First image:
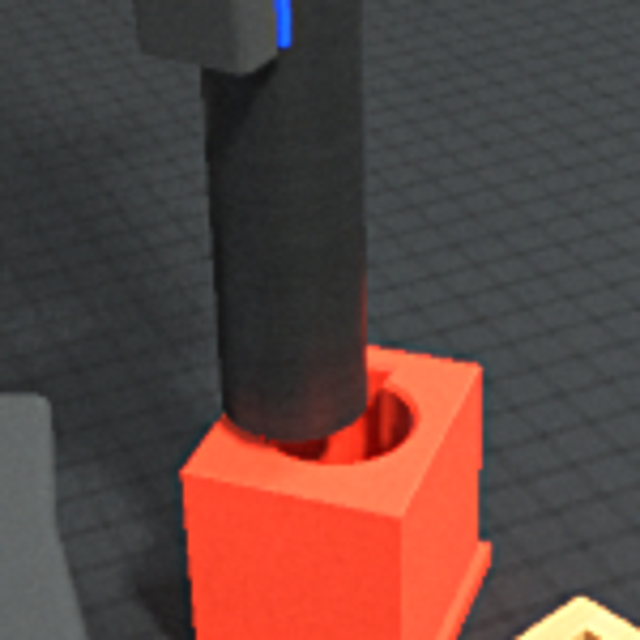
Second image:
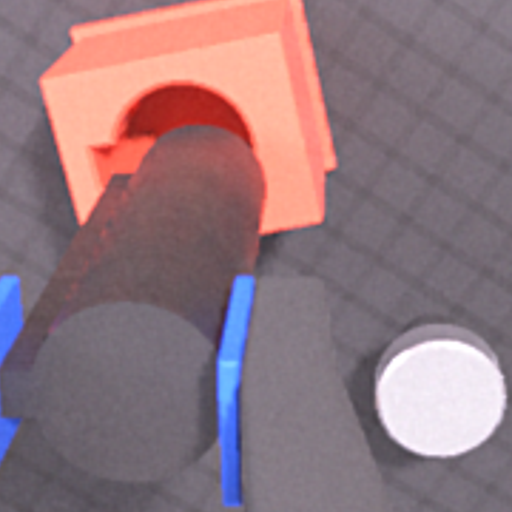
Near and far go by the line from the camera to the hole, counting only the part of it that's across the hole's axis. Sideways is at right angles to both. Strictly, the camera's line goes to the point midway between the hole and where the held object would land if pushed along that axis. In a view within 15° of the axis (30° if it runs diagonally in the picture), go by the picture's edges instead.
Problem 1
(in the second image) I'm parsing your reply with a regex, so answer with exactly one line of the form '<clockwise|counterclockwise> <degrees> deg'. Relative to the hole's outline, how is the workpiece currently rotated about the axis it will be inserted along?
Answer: clockwise 11 deg
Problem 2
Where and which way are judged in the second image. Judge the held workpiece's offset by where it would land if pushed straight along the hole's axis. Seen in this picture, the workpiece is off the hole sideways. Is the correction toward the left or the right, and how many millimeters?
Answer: Toward the left, 5.7 mm
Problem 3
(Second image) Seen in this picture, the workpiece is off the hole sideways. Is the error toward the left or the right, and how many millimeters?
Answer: Toward the right, 5.7 mm
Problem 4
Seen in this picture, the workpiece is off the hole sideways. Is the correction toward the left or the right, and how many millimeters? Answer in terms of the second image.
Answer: Toward the left, 5.7 mm
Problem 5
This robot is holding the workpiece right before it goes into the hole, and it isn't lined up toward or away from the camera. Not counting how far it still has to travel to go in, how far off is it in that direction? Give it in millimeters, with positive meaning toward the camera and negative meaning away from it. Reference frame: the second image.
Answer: -4.4 mm
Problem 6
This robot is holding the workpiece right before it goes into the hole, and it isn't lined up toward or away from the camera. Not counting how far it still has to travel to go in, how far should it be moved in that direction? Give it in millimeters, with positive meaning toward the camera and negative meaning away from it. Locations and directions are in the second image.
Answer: +4.4 mm
